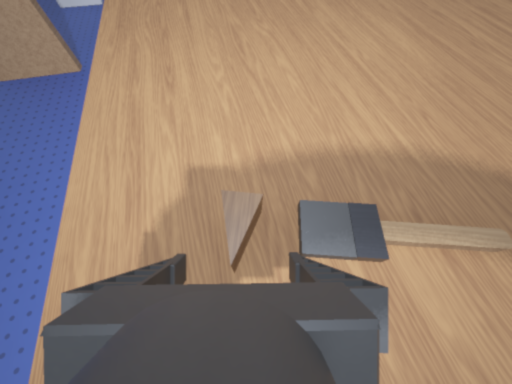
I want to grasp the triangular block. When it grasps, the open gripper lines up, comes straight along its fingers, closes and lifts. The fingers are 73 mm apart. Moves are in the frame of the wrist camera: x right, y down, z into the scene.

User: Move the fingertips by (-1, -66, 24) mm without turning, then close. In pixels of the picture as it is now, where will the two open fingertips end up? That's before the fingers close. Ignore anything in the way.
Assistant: (194, 176) and (282, 176)

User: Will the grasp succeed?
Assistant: No.
